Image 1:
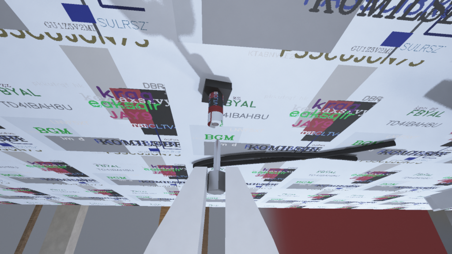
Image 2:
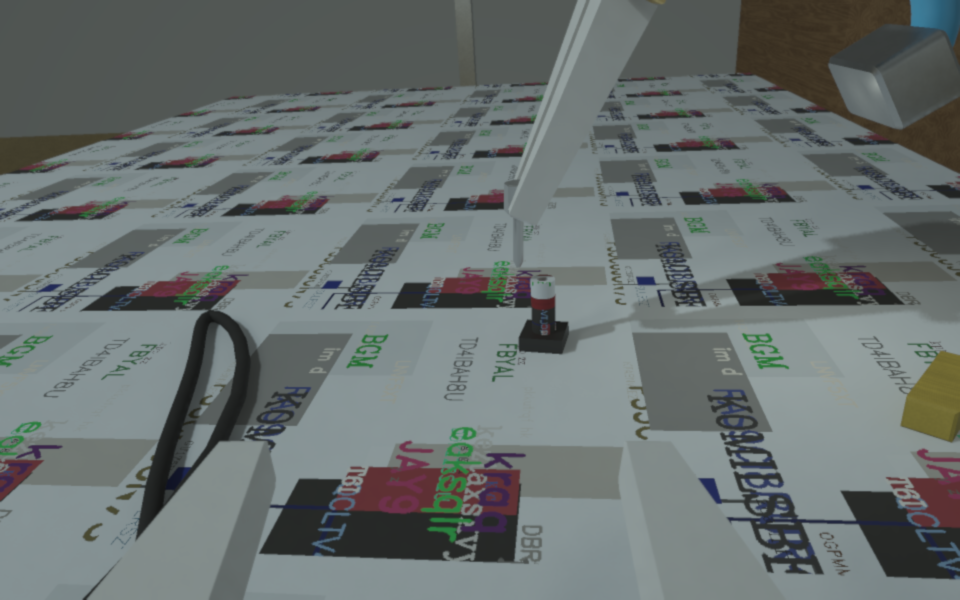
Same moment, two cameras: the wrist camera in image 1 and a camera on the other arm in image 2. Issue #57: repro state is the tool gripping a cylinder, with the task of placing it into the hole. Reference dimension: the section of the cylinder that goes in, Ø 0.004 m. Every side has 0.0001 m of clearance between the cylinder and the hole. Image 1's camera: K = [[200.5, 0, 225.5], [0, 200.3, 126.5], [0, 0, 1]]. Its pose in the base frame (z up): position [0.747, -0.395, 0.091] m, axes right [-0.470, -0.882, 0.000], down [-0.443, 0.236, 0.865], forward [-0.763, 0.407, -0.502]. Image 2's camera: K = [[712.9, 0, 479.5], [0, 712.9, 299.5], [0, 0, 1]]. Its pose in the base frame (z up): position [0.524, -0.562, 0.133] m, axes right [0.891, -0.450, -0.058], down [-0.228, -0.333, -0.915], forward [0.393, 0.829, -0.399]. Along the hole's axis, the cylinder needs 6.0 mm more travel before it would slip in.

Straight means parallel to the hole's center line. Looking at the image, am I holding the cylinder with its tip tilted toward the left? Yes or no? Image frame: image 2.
Yes
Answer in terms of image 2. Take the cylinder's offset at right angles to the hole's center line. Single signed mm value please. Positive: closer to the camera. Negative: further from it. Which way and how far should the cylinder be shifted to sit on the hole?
-1.5
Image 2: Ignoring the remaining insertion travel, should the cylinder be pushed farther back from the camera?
Yes.
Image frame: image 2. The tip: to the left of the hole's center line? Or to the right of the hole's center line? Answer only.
left
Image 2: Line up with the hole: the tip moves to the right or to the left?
right
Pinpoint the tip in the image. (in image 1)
(217, 140)
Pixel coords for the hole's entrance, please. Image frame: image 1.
(215, 124)
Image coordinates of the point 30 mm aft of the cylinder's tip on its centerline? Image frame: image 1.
(216, 186)
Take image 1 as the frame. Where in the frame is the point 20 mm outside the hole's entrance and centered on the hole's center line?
(214, 154)
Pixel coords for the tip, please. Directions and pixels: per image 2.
(518, 266)
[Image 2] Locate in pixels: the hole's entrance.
(542, 278)
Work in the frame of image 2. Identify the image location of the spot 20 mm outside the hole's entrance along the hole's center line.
(541, 230)
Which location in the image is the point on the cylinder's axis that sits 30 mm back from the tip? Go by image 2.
(518, 190)
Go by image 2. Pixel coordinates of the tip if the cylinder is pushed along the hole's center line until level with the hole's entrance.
(518, 281)
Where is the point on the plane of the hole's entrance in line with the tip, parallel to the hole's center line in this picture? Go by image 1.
(217, 131)
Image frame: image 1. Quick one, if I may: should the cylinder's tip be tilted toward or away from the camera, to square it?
Toward
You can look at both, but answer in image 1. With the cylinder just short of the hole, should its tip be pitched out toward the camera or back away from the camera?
Out toward the camera
